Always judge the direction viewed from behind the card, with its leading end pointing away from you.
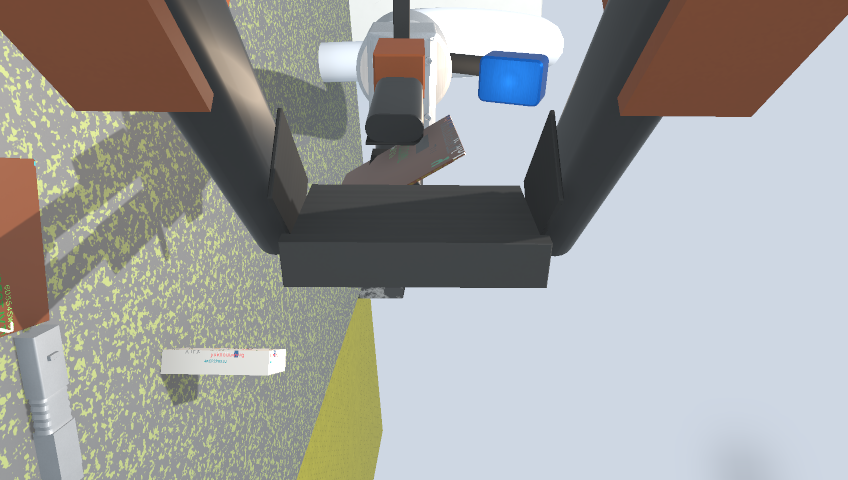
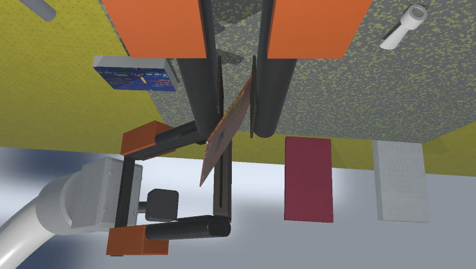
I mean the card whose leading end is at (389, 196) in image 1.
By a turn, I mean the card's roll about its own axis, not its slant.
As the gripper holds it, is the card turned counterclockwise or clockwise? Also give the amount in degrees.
30 degrees clockwise
